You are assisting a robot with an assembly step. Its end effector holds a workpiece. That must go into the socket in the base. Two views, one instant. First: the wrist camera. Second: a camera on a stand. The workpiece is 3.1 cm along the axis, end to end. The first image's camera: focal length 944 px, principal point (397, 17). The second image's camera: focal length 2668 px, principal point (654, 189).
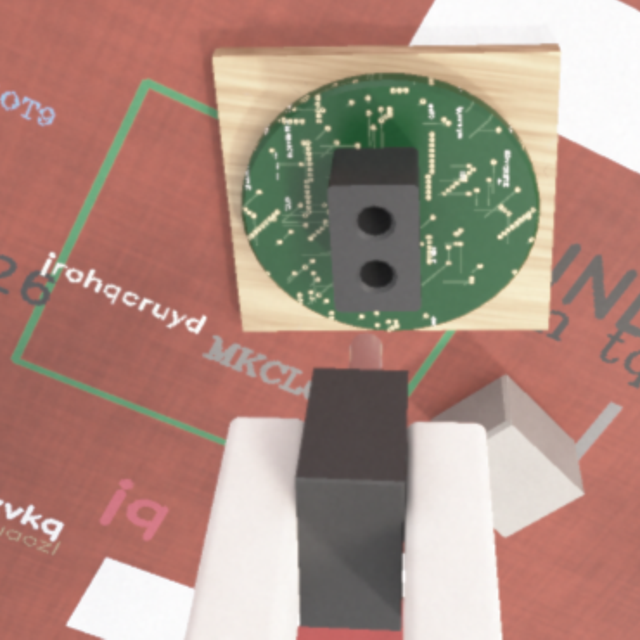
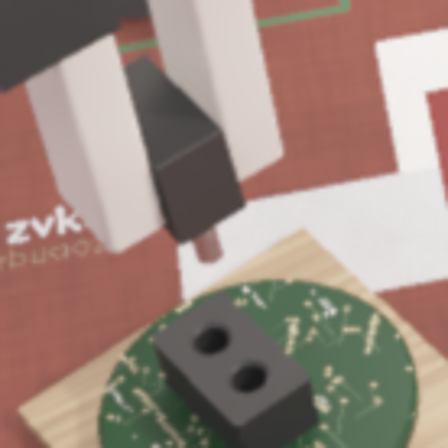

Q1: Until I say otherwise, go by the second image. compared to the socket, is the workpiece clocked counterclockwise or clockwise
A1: clockwise
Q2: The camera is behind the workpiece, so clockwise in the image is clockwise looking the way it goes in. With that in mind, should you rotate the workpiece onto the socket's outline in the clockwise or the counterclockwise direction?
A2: Rotate it in the counterclockwise direction.
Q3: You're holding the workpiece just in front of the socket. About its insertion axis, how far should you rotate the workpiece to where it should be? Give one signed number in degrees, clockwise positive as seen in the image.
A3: -2°
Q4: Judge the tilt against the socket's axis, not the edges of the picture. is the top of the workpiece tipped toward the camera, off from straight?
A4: no
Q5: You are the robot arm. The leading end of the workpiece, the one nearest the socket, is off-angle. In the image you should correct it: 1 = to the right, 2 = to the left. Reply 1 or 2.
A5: 2
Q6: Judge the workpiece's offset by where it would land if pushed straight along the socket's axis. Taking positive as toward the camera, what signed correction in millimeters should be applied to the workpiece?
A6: +1.0 mm
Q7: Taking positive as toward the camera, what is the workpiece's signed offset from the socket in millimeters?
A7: -1.0 mm
